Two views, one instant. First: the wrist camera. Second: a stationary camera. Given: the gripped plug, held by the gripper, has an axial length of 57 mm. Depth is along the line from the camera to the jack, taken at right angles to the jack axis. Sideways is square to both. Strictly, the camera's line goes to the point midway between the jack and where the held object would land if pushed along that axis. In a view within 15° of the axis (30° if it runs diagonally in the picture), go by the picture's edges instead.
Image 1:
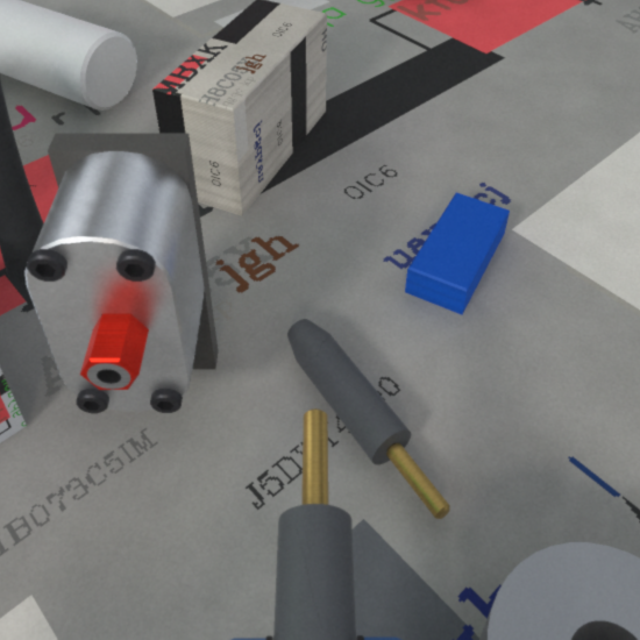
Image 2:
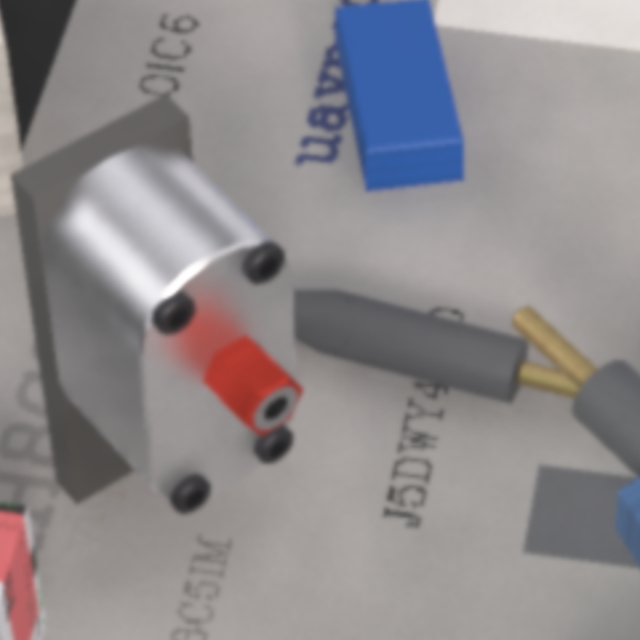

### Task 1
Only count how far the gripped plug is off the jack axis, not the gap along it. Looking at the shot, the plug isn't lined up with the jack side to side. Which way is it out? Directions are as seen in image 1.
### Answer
Right
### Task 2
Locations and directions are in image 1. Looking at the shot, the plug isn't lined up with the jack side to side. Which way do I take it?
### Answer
Left
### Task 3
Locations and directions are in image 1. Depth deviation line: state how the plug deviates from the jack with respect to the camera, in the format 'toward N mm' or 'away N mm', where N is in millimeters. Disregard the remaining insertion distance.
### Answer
toward 8.8 mm
